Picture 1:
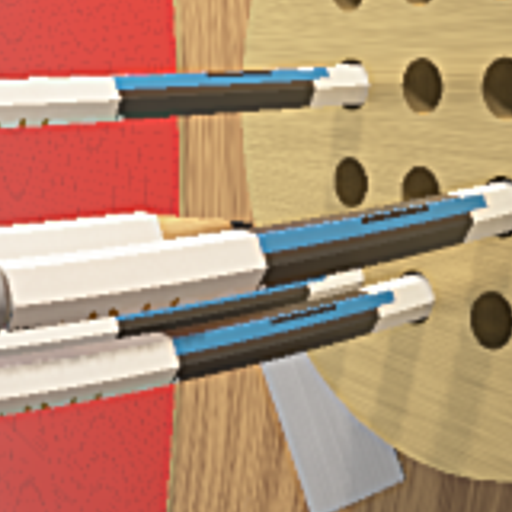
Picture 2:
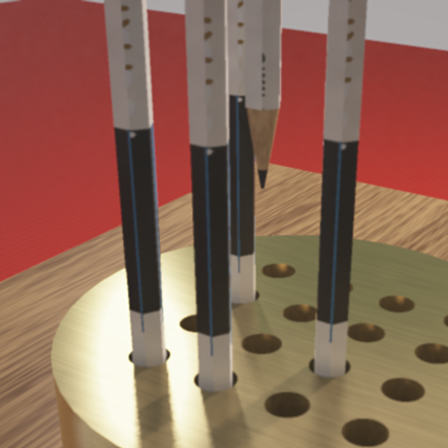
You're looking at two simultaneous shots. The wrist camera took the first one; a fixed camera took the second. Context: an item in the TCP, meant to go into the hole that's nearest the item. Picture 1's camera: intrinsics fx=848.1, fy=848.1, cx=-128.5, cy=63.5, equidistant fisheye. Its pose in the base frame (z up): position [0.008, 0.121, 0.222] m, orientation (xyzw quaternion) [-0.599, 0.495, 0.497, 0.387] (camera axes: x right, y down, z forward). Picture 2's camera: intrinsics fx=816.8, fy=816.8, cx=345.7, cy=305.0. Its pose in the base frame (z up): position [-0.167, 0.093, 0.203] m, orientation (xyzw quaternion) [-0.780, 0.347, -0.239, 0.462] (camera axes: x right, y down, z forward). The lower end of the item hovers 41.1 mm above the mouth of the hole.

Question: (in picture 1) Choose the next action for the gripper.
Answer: It's lined up and straight, so guide it straight in.
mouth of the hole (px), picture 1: (420, 194)
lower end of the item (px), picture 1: (251, 224)
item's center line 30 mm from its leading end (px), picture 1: (81, 247)
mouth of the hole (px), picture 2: (261, 343)
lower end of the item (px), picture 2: (262, 188)
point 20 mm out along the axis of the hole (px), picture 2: (262, 271)
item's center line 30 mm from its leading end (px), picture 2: (263, 52)
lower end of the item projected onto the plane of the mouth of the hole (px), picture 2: (261, 344)
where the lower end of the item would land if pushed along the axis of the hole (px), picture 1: (421, 195)
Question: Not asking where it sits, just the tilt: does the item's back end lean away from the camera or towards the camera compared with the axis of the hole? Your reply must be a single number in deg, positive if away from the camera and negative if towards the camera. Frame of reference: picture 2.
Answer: 0
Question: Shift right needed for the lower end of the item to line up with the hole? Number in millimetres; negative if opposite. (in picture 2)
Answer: 0
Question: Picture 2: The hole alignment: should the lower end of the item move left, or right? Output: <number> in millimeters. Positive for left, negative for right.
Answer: 0
